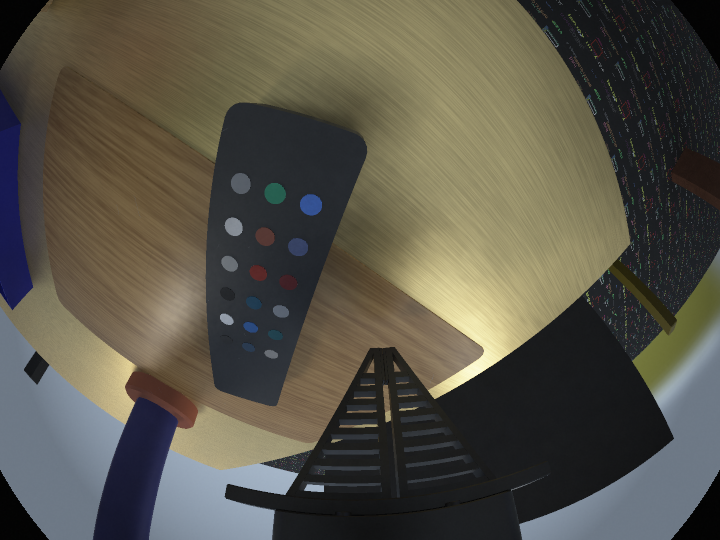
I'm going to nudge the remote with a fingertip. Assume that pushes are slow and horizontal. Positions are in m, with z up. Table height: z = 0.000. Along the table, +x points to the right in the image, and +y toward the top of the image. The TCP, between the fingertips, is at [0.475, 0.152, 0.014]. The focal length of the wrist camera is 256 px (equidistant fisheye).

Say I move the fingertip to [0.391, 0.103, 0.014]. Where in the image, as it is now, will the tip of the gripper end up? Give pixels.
[252, 390]

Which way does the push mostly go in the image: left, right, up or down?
left

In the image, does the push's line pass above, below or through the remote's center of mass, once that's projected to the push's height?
Below it

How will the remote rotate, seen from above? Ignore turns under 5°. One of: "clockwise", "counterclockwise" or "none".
clockwise
